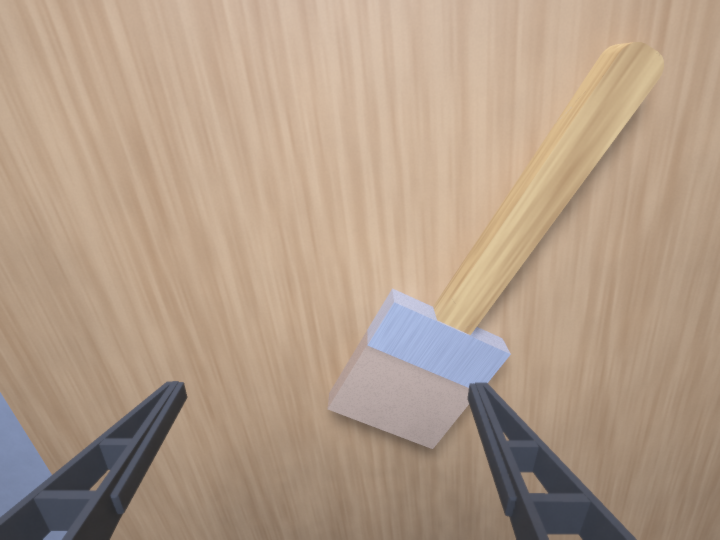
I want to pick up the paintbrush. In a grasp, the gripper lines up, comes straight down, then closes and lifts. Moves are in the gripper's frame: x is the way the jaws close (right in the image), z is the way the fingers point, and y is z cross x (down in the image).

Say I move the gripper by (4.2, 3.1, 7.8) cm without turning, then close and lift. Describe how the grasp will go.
It's held firmly, and lifts cleanly.
